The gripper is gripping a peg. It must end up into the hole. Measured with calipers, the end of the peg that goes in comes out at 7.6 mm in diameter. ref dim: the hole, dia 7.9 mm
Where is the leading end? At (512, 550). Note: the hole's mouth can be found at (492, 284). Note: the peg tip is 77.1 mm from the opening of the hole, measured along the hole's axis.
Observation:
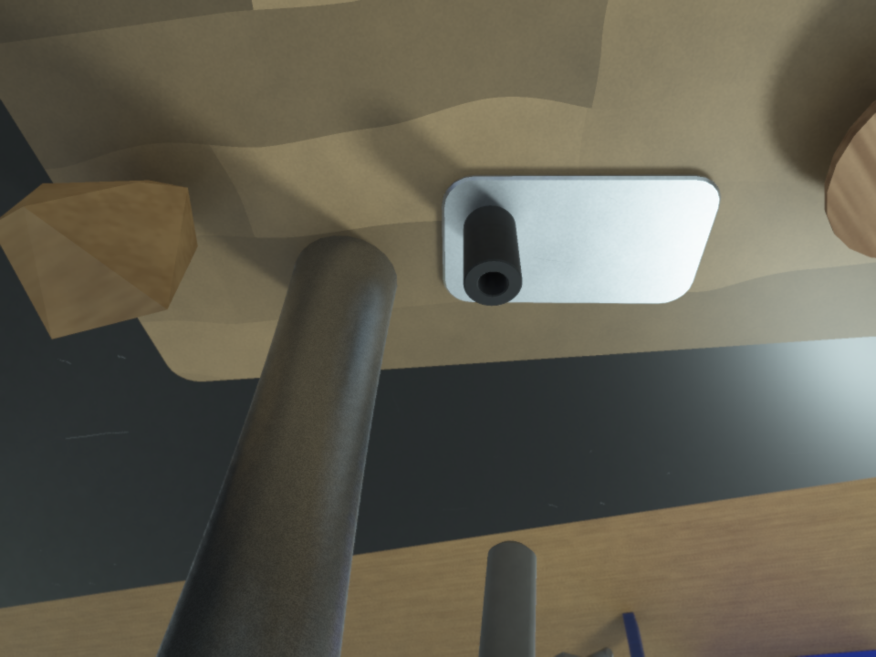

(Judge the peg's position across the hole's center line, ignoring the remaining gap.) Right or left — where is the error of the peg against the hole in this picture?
Right
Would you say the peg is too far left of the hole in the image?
No
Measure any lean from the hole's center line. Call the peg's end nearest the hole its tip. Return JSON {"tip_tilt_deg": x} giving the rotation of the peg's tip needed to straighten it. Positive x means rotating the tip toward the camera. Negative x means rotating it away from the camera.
{"tip_tilt_deg": 7}
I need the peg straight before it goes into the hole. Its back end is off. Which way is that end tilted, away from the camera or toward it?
Toward the camera.
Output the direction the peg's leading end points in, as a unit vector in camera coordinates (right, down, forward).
[0.15, -0.59, 0.80]
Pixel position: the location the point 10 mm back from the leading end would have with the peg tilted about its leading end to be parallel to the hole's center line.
(516, 616)
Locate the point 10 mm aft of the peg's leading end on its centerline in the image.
(509, 612)
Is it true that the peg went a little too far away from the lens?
No
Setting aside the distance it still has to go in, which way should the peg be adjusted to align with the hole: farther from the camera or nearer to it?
Farther
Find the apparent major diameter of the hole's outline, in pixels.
30 px
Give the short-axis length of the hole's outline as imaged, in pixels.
24 px
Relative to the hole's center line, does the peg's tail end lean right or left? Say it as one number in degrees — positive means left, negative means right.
6
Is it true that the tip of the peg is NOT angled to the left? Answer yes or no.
yes
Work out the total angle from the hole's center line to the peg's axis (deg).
9 degrees
